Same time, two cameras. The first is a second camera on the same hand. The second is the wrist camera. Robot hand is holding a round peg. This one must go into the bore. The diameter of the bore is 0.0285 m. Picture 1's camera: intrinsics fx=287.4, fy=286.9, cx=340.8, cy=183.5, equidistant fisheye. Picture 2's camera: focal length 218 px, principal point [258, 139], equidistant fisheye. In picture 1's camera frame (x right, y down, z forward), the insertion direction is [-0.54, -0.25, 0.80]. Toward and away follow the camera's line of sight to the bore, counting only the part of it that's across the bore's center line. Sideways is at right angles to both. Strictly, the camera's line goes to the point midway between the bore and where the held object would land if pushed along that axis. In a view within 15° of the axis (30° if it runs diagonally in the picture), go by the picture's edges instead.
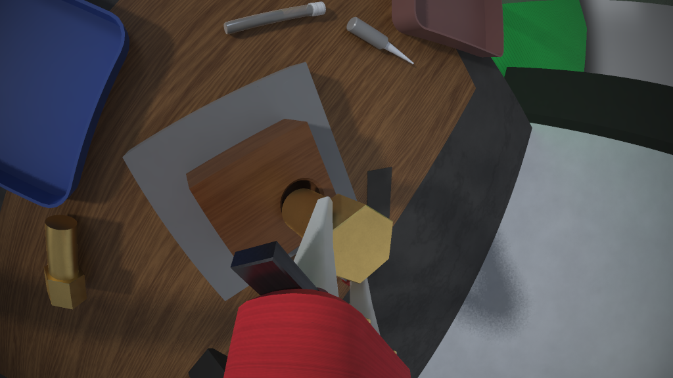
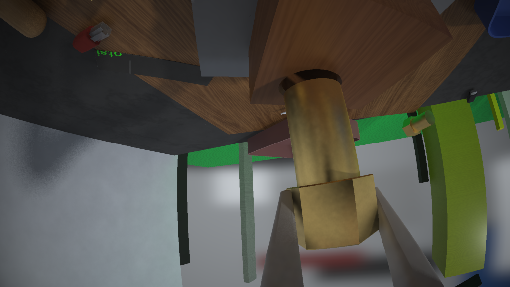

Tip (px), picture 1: [302, 209]
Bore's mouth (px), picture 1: [303, 201]
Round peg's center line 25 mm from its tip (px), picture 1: [320, 220]
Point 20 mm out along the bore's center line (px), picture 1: [317, 211]
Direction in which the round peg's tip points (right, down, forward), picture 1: [-0.52, -0.18, 0.83]
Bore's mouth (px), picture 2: [310, 86]
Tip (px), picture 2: [312, 92]
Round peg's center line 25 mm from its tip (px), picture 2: [322, 143]
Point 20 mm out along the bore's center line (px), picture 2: [315, 123]
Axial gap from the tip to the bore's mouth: 5.7 mm
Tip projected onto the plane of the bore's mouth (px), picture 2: [310, 82]
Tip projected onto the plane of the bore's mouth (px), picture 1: [298, 206]
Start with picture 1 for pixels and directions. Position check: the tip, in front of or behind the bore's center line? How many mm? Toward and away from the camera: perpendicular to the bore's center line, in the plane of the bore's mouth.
0.5 mm in front
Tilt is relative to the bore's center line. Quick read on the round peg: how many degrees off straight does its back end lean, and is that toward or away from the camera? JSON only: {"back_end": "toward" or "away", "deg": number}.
{"back_end": "toward", "deg": 4}
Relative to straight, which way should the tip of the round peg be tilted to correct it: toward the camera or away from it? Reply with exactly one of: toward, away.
toward
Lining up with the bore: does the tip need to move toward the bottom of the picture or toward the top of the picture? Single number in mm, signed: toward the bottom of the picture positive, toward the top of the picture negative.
-4.6
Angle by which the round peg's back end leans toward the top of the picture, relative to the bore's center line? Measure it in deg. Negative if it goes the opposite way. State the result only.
+3
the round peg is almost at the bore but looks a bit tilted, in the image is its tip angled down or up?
its tip is angled down.
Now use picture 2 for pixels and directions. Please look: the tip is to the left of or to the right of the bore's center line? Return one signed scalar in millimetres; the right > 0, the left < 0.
+0.5
